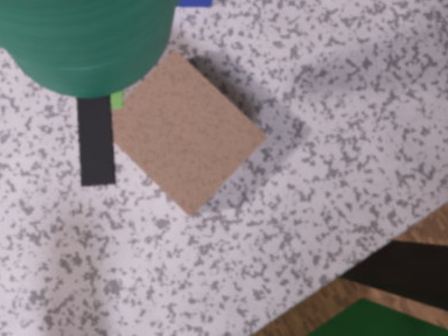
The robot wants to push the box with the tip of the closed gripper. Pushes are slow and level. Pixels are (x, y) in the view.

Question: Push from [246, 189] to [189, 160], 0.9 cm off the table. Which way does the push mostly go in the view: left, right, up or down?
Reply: left

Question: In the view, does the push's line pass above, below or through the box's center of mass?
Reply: Below it

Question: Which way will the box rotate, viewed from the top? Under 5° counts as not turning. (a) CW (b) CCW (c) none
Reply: a
